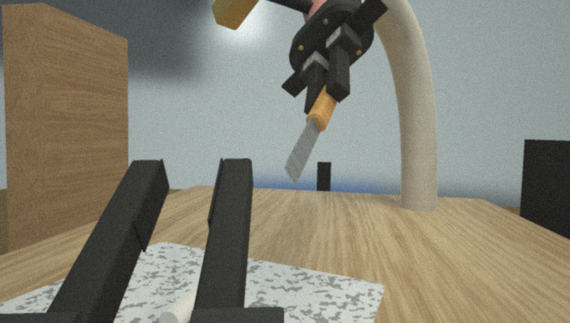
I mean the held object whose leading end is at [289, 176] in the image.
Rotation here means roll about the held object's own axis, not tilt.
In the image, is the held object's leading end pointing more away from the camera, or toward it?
Toward
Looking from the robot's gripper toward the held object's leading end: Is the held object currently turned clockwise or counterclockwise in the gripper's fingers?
Counterclockwise
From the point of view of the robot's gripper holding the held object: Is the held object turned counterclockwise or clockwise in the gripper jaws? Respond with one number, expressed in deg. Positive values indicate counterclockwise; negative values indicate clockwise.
19
